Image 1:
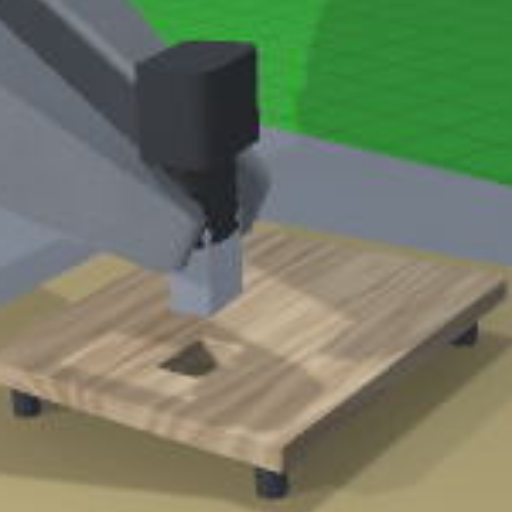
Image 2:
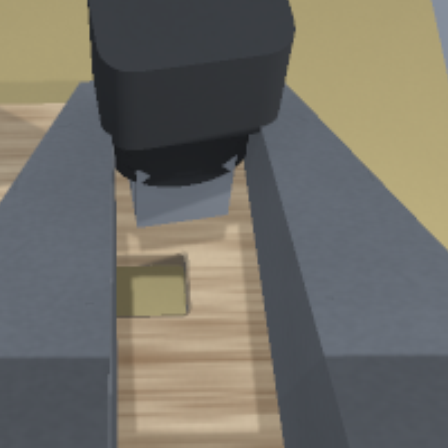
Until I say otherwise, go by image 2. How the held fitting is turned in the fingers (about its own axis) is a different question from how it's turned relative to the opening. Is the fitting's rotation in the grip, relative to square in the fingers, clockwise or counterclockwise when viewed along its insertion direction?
Counterclockwise

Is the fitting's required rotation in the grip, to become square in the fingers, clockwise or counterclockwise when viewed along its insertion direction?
Clockwise

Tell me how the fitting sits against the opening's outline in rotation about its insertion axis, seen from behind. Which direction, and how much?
Counterclockwise, 8 degrees

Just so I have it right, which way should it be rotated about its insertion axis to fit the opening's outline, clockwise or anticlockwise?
Clockwise

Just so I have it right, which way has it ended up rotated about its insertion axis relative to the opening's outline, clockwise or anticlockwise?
Anticlockwise

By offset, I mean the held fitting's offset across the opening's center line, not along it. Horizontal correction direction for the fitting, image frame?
left

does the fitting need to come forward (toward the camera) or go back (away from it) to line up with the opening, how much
forward, 6.0 mm

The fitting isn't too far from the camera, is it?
Yes, it is.
